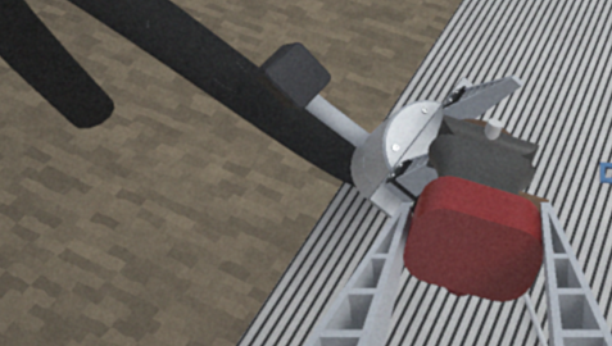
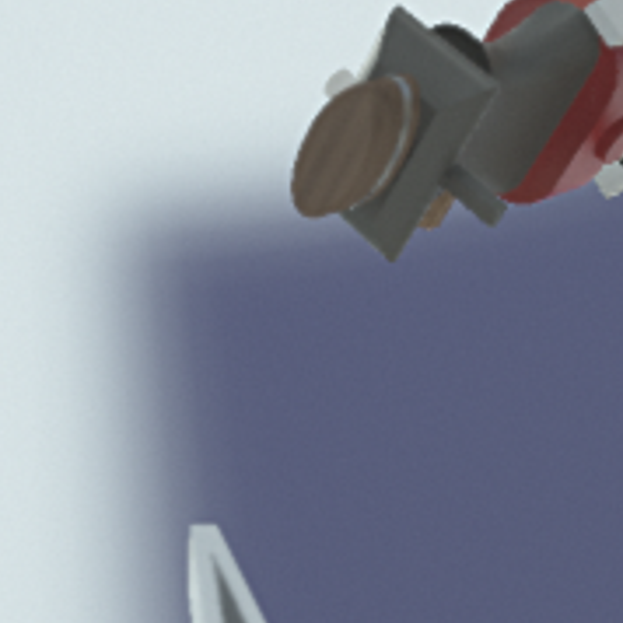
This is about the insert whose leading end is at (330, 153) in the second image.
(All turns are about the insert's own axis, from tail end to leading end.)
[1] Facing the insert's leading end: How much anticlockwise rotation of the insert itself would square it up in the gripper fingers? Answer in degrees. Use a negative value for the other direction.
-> -20
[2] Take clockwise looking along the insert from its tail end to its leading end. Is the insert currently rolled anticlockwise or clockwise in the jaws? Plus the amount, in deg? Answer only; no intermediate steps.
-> 20 deg clockwise
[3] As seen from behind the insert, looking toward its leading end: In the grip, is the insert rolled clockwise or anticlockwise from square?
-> Clockwise
